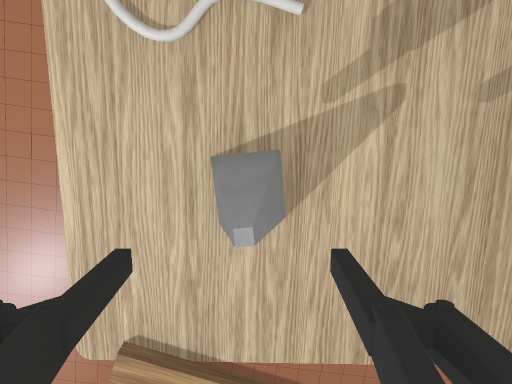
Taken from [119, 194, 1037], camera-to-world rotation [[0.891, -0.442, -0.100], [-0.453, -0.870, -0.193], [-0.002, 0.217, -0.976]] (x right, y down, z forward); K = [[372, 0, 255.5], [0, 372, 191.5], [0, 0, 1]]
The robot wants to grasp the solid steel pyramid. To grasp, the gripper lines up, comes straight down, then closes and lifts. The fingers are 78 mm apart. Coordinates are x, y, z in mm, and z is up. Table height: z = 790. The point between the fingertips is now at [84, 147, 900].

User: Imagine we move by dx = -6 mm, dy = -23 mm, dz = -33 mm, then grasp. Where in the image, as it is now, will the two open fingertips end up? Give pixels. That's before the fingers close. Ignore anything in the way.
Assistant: [167, 279] and [325, 279]

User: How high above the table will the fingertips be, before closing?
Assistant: 77 mm

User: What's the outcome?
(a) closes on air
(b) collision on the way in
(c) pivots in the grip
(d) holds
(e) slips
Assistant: a
